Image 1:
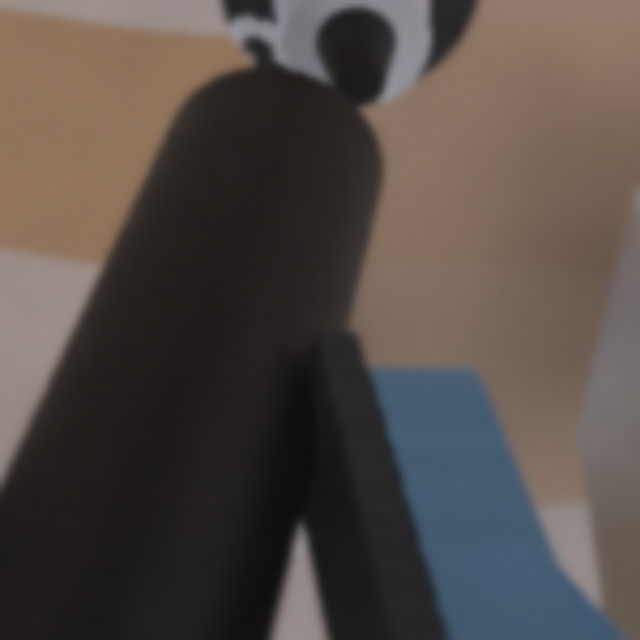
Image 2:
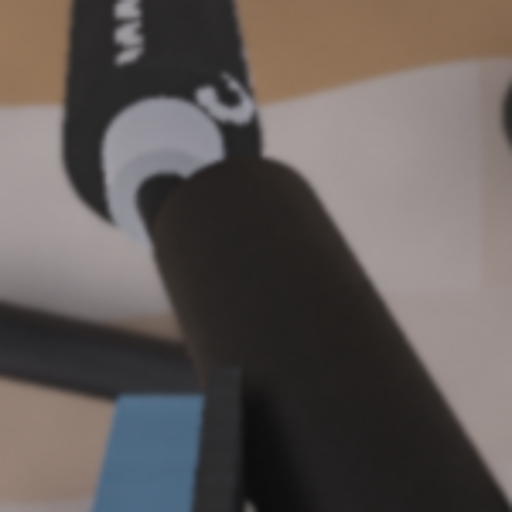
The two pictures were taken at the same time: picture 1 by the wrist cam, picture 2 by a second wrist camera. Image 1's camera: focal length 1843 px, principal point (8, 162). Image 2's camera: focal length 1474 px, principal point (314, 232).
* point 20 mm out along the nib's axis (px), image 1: (381, 280)
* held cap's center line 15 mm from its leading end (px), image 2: (298, 354)
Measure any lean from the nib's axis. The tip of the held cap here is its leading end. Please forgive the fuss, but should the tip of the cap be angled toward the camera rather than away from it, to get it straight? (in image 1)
Yes
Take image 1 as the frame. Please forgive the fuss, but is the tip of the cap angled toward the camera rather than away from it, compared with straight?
No
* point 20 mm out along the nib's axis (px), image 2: (178, 401)
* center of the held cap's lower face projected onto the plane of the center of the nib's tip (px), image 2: (232, 198)
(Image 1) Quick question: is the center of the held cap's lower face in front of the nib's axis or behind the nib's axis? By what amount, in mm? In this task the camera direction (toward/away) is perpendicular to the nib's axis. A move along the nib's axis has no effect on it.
2.0 mm behind
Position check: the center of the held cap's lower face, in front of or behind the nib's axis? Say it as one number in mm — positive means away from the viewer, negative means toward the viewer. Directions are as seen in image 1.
2.0
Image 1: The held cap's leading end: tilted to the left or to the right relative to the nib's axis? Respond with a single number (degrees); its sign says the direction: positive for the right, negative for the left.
9.9
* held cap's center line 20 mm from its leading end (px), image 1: (199, 370)
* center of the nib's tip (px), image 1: (360, 84)
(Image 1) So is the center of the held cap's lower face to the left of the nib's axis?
yes
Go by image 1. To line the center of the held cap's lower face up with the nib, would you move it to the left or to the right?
right
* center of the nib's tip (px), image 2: (168, 234)
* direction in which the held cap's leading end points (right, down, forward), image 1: [0.29, -0.47, 0.84]
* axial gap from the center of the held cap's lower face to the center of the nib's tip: 4.9 mm
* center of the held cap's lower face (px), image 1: (273, 163)
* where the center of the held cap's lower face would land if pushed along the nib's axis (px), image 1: (272, 121)
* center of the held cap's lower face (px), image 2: (237, 232)
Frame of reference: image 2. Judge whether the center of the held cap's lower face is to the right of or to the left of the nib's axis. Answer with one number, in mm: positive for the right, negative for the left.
4.8
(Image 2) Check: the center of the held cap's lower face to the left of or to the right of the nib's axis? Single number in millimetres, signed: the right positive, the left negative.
4.8
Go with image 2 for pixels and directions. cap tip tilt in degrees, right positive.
-10.0
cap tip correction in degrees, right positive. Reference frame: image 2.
10.0
